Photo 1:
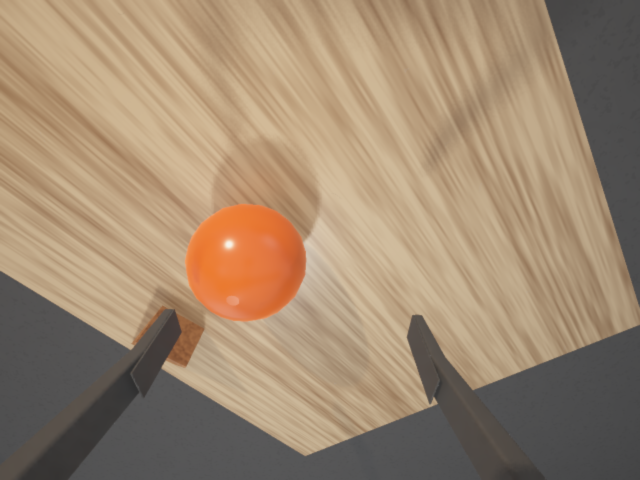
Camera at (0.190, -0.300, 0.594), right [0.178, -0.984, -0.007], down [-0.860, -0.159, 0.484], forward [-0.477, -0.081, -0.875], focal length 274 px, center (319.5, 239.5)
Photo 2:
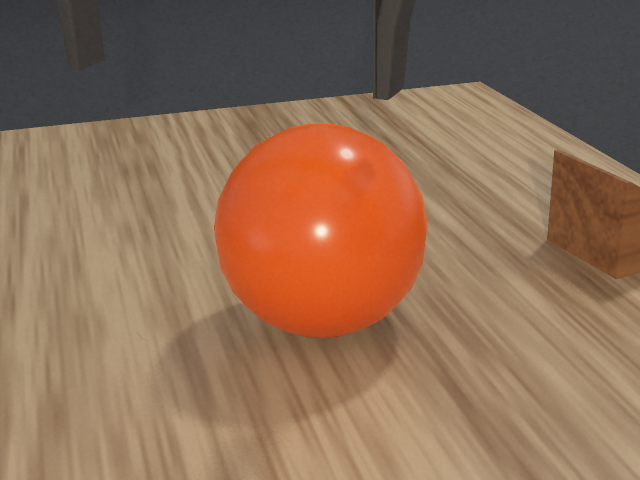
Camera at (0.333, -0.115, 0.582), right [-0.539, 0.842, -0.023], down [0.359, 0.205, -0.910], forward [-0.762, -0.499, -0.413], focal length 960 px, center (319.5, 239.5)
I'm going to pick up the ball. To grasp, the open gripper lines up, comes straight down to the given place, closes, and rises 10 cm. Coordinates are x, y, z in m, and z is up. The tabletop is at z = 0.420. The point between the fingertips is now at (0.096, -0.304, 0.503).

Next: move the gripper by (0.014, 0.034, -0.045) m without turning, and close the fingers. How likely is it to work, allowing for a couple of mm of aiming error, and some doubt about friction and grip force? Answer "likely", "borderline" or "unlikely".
likely
